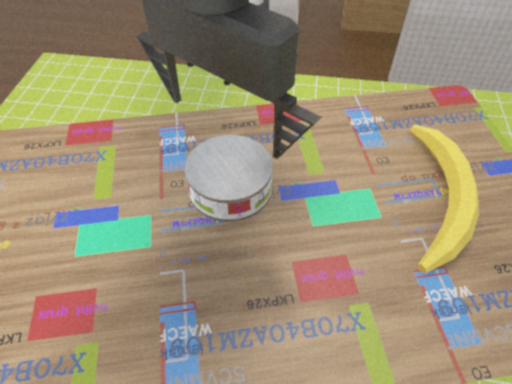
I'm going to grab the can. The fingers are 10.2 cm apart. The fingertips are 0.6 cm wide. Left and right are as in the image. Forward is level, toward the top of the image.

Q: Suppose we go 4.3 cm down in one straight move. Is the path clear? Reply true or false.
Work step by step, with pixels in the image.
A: Path of the gripper's tip: (224, 126) to (227, 162)
Height above the table: 10.3 cm to 6.0 cm
Nothing is in the way.
Answer: true
